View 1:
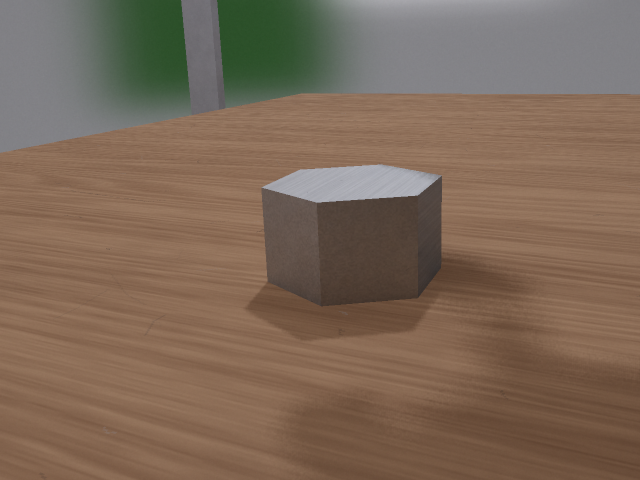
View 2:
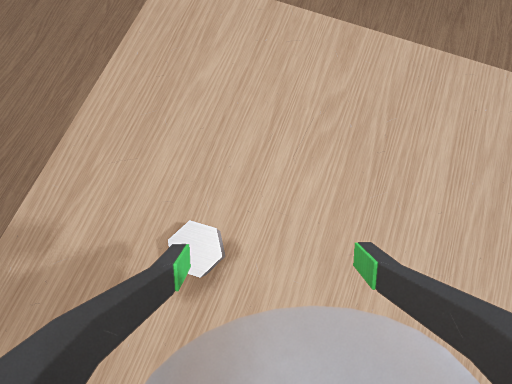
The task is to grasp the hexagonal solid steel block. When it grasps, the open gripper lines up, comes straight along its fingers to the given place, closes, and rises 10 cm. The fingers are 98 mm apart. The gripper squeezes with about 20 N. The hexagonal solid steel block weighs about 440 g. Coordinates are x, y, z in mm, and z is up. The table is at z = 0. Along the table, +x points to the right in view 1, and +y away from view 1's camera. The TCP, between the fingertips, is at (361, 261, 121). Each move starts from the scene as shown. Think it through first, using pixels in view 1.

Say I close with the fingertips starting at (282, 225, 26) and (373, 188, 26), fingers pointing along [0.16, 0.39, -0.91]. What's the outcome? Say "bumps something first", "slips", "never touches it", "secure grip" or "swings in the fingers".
Open fingertips: (158, 181) and (444, 194)
Their height above the table: 26 mm
Way in: clear.
The fingers overlap it by 7 mm from their tips.
Width at the pads: 46 mm
Once gripped, the pads press on it head-on.
Weight: about 440 g
Center of mass: (354, 228)
The pads can hold that.
Answer: secure grip

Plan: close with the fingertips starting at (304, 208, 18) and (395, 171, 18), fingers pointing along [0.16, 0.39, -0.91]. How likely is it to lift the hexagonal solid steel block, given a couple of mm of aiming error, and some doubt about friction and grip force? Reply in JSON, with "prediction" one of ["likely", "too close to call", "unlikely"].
Open fingertips: (219, 213) and (538, 233)
Their height above the table: 18 mm
Way in: clear.
The fingers overlap it by 16 mm from their tips.
Width at the pads: 47 mm
Once gripped, the pads press on it head-on.
Weight: about 440 g
Center of mass: (354, 228)
The pads can hold that.
Answer: {"prediction": "likely"}

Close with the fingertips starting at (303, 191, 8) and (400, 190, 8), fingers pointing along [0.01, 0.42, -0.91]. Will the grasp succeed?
Open fingertips: (209, 259) and (535, 248)
Their height above the table: 8 mm
Way in: clear.
The fingers overlap it by 27 mm from their tips.
Width at the pads: 52 mm
Once gripped, the pads press on it about 10° from head-on.
Weight: about 440 g
Center of mass: (354, 228)
The pads can hold that.
Answer: Yes

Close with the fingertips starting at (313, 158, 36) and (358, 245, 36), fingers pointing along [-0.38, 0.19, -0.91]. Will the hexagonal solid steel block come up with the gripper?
Open fingertips: (220, 190) and (377, 132)
Their height above the table: 36 mm
Way in: clear.
Between the pads: nothing. They close 4 mm short of it.
Answer: No.
